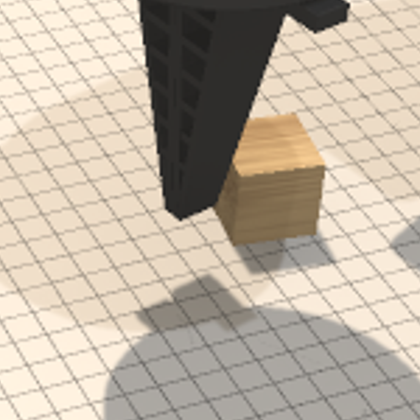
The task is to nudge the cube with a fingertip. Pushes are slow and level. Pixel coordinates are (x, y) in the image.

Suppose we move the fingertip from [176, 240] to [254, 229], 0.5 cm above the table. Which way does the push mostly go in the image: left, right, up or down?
right

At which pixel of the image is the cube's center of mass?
[264, 179]

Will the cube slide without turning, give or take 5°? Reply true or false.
false
